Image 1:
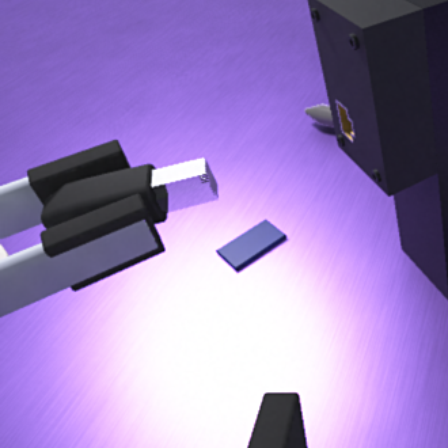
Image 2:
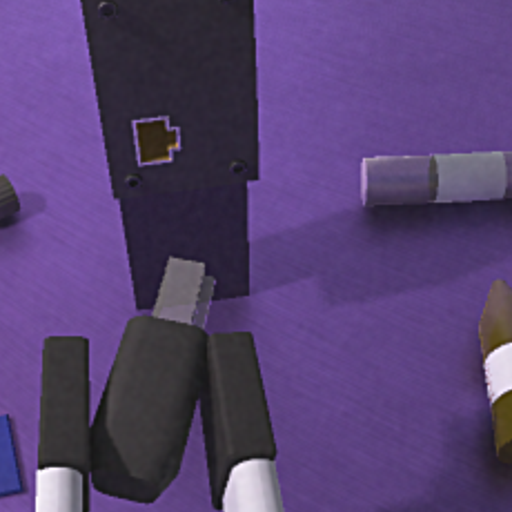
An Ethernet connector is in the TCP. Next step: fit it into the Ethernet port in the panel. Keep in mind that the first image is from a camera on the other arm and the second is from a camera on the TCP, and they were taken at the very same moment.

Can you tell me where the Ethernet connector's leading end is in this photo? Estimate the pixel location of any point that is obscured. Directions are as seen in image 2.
(185, 279)

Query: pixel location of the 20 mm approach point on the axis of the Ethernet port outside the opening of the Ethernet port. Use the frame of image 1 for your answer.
(288, 143)

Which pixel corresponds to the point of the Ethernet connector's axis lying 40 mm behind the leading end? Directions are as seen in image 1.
(67, 215)

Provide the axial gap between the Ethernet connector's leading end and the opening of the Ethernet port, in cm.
4.53 cm

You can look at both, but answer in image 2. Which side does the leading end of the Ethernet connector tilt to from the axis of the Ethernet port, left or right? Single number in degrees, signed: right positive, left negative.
18

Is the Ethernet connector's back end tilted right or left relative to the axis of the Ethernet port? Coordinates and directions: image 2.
Left

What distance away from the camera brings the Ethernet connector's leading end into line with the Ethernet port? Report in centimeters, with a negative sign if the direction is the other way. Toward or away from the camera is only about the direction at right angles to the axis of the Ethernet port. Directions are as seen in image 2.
0.04

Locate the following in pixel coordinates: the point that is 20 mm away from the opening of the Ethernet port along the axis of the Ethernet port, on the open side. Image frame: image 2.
(159, 196)

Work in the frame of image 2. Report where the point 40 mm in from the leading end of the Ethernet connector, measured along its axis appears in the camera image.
(130, 466)

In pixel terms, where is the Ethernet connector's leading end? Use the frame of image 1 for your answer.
(212, 178)

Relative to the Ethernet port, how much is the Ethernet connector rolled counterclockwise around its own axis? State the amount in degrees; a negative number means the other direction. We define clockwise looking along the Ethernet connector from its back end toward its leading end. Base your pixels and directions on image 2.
-8

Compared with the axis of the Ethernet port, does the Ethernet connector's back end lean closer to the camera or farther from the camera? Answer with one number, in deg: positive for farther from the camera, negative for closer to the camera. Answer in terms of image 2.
1

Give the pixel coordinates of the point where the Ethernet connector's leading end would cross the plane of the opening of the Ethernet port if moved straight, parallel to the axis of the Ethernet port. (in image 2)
(164, 138)

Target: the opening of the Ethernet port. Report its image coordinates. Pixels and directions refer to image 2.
(152, 141)

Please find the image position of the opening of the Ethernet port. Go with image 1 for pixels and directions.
(344, 121)

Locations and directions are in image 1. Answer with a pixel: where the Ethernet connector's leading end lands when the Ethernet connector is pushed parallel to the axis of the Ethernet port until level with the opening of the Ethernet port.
(348, 123)
